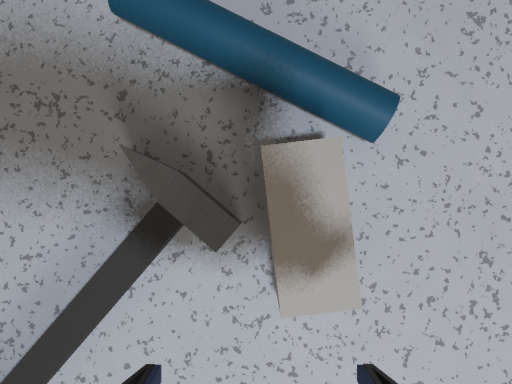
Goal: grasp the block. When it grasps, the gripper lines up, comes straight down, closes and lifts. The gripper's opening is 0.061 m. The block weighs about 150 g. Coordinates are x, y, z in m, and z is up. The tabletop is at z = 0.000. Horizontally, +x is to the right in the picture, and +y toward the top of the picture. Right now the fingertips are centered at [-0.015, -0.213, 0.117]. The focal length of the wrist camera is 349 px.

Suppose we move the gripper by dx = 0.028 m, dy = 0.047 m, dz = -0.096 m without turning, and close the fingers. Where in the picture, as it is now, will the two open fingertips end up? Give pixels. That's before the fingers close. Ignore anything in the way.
[254, 209] and [358, 209]

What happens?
It's held firmly, and lifts cleanly.
